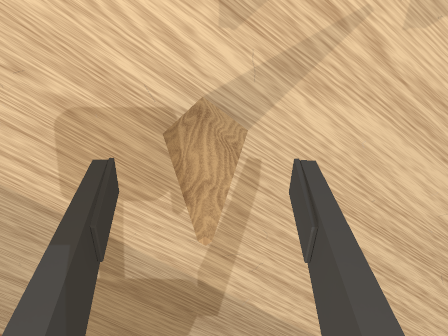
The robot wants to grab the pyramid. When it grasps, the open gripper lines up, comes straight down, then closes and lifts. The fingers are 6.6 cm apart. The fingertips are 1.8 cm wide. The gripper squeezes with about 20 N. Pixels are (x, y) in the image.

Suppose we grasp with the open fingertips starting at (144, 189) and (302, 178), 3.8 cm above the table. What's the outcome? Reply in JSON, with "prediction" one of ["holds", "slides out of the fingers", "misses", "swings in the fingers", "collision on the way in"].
{"prediction": "holds"}
